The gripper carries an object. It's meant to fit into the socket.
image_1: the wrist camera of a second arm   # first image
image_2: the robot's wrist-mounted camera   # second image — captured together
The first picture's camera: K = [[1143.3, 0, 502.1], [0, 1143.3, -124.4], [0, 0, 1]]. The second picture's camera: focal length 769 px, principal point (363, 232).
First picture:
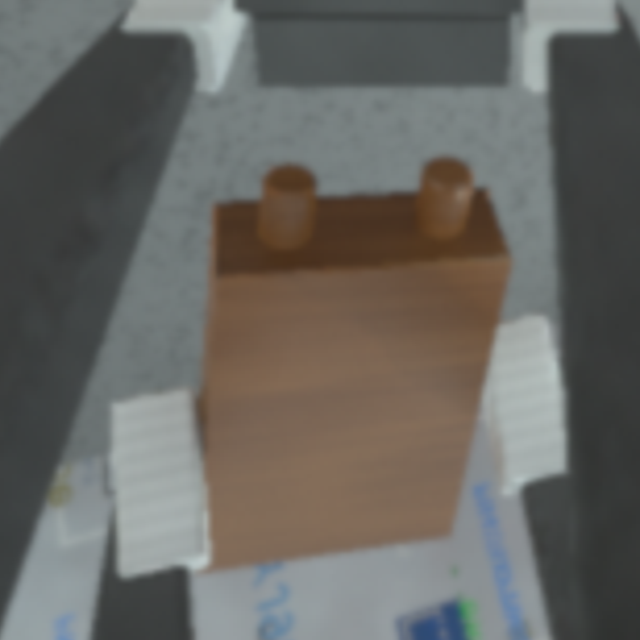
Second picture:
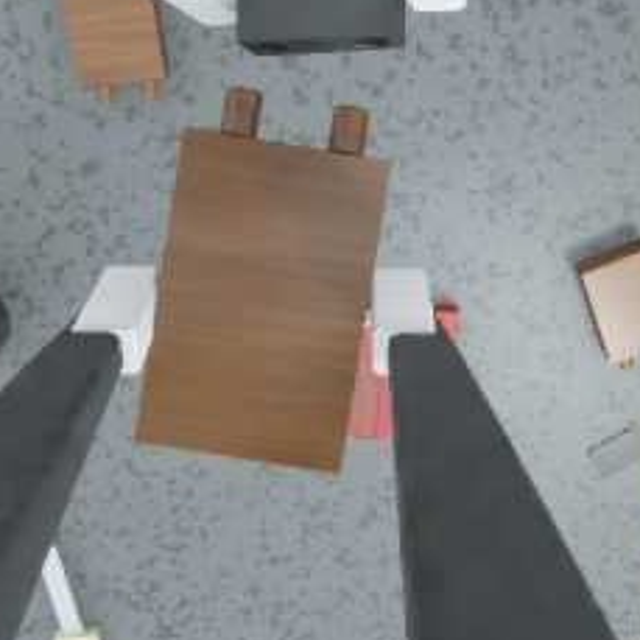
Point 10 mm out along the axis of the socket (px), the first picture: (391, 125)
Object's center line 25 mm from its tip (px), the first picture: (350, 317)
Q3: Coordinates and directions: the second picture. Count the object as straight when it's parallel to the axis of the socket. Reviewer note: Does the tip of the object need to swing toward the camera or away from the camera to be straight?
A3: The tip needs to swing 3° away from the camera.
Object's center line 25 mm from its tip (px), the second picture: (277, 232)
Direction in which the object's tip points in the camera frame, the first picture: [0.16, -0.89, -0.43]
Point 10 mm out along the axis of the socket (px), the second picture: (321, 97)
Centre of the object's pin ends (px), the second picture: (299, 98)
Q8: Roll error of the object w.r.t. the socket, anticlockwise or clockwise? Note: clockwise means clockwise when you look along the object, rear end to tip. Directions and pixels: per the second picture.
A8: Clockwise
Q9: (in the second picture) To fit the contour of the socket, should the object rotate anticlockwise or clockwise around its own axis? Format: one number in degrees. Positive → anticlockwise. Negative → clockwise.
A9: 15
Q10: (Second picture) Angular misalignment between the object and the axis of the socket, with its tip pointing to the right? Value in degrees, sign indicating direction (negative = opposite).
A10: 9
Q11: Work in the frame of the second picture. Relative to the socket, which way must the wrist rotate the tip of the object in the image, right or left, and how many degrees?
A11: Left, 9 degrees
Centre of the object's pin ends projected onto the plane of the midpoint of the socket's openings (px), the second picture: (299, 35)
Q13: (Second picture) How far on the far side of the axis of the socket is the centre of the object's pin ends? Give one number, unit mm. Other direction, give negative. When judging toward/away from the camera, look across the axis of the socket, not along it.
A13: -7
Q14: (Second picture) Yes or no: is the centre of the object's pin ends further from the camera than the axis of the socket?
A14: No
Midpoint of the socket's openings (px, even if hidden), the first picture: (388, 62)
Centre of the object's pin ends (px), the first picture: (371, 174)
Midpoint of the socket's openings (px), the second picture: (321, 45)
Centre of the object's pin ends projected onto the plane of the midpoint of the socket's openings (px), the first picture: (366, 98)
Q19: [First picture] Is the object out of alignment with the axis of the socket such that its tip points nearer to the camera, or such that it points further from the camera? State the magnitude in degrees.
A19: Nearer, 1°
